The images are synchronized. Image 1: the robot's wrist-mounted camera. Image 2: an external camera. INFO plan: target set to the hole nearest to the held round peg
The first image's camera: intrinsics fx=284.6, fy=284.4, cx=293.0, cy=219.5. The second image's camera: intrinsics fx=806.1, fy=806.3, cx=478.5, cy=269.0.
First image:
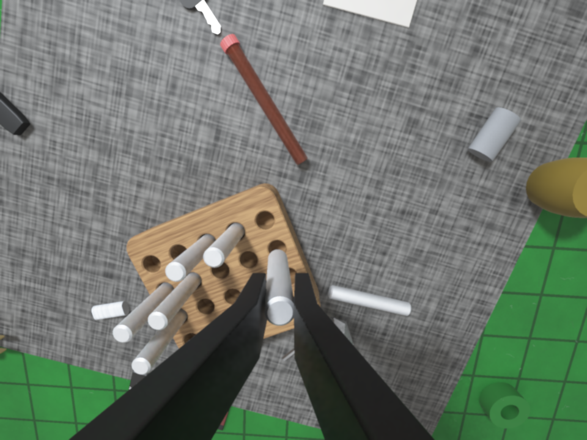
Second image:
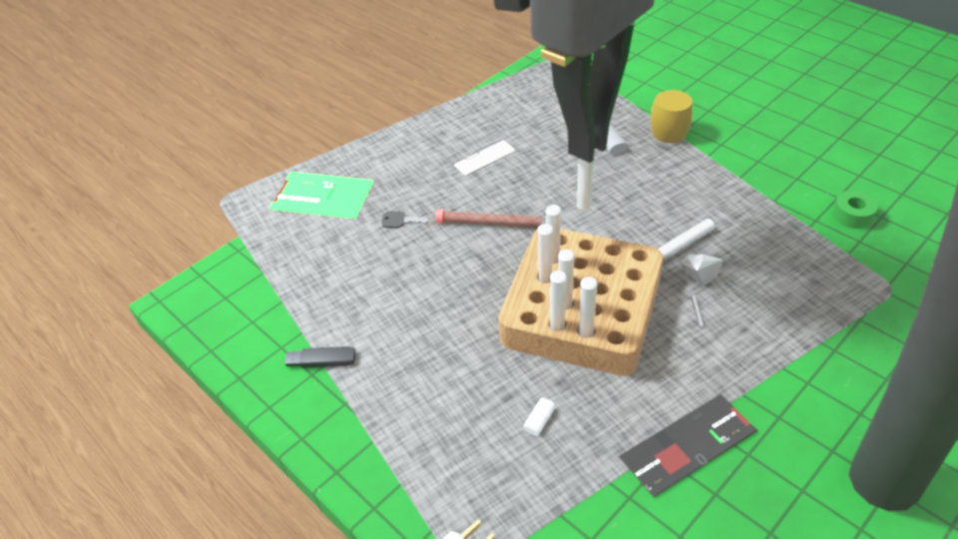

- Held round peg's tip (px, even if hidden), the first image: x=277, y=258
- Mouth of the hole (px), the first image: x=277, y=249
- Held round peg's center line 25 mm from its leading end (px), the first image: x=278, y=272
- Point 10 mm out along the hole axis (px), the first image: x=276, y=254
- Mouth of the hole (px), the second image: x=586, y=244
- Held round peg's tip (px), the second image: x=583, y=206
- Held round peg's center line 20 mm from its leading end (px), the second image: x=584, y=185
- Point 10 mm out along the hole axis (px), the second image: x=587, y=235
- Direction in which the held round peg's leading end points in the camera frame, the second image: [0.05, 0.77, 0.64]
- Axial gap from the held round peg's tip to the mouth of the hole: 0.0354 m
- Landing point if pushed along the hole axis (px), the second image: x=582, y=239
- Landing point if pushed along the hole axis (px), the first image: x=281, y=240
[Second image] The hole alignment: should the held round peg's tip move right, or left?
Right
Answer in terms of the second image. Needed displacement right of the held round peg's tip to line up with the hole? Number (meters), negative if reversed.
0.0037
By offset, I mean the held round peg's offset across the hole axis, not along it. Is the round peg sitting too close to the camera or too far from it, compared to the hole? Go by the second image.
Too far
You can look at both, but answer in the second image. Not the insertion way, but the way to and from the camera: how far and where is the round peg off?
6.1 mm too far from the camera
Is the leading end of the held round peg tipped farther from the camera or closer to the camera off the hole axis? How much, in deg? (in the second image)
6.2° closer
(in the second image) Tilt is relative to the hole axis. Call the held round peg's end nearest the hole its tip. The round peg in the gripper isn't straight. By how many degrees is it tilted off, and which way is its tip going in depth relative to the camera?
6.2°, tip toward the camera
